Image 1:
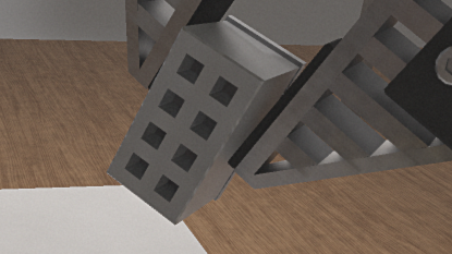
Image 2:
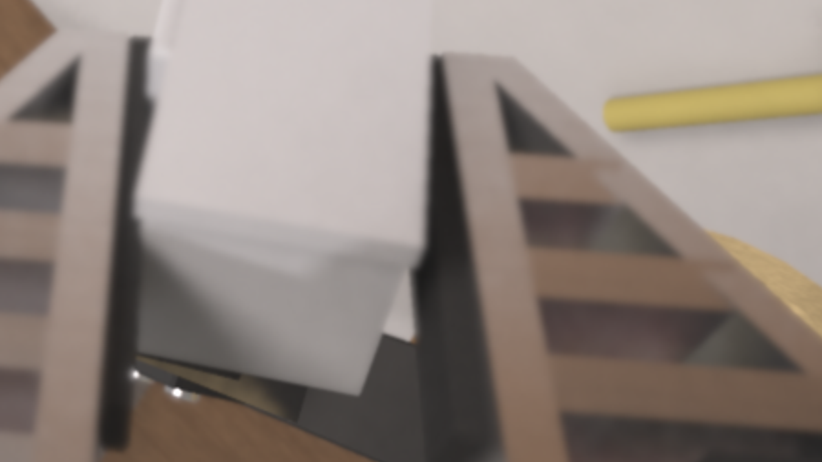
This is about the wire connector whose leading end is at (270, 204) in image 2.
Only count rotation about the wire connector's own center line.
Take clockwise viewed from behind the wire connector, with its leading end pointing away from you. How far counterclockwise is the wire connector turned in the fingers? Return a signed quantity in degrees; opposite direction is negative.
-8
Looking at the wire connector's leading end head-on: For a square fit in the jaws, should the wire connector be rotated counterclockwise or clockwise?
clockwise
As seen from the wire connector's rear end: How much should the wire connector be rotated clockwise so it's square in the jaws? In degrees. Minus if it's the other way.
-8
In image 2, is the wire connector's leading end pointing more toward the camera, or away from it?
away
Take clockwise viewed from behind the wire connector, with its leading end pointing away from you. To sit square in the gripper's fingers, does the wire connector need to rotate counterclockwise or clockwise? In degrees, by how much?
counterclockwise, 8 deg
